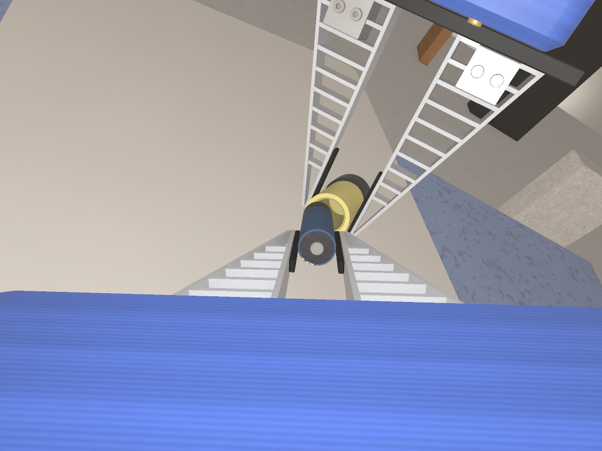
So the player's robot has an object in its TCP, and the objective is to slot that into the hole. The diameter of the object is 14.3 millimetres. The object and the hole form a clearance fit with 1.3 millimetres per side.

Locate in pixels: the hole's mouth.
(326, 216)
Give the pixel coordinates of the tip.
(317, 215)
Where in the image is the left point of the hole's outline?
(310, 214)
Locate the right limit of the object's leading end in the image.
(332, 215)
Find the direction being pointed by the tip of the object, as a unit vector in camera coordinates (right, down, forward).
[0.05, -0.26, 0.96]
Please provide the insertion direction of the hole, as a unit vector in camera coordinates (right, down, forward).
[0.33, -0.27, 0.90]
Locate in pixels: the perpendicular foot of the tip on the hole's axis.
(325, 217)
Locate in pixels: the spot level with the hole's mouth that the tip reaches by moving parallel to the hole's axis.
(318, 214)
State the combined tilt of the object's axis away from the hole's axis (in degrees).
17.0°
